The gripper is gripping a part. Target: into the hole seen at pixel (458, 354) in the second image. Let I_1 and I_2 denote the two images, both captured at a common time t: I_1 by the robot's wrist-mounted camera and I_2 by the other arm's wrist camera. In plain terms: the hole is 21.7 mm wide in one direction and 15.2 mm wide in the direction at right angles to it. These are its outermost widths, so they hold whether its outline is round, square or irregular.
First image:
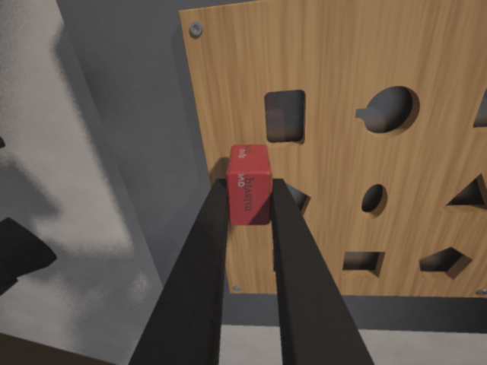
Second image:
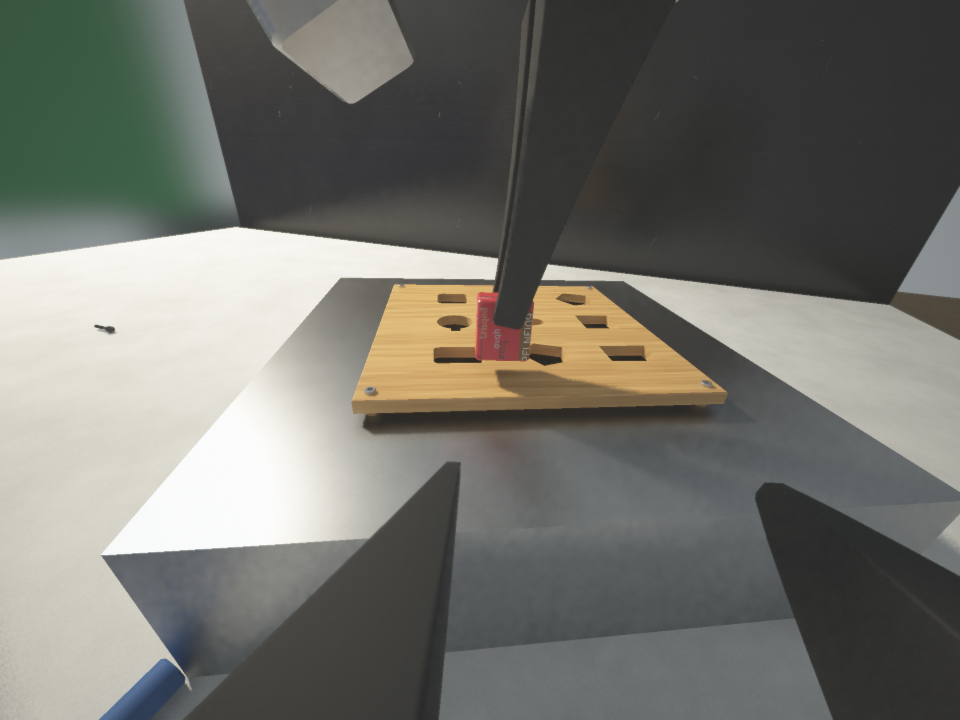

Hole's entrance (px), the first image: (285, 120)
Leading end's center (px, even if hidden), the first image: (249, 168)
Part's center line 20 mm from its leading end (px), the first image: (249, 195)
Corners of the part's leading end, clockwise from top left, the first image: (232, 145), (266, 145), (264, 189), (234, 189)
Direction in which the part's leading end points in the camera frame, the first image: [0.02, -0.49, 0.87]
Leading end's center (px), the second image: (501, 354)
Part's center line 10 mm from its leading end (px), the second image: (502, 330)
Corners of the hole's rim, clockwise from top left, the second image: (433, 347), (481, 346), (485, 362), (433, 363)
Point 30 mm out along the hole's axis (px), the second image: (459, 287)
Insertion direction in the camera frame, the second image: [-0.04, 0.88, 0.47]
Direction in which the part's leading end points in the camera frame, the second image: [-0.03, 0.91, 0.40]
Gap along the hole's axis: 7.5 mm
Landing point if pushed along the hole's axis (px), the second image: (499, 370)
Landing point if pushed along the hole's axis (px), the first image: (250, 160)
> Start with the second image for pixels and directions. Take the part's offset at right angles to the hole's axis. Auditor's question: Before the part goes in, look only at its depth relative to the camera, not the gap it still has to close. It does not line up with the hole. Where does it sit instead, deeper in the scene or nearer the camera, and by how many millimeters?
Nearer the camera, 12.5 mm
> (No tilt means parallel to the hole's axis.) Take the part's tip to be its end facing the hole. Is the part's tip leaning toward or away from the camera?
It's leaning toward the camera.
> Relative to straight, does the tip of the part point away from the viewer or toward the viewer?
toward
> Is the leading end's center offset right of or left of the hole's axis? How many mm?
Right, 17.6 mm
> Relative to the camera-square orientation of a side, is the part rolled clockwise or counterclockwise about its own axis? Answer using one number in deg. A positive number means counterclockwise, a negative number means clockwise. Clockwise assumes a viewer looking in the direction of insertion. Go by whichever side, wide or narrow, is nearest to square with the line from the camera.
+5.9
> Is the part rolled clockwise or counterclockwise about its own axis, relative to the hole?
Clockwise
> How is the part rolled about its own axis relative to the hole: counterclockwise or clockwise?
Clockwise
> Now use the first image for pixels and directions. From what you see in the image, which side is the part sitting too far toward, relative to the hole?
The left
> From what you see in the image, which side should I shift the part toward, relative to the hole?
The right
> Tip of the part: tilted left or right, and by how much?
Left by 4.2°
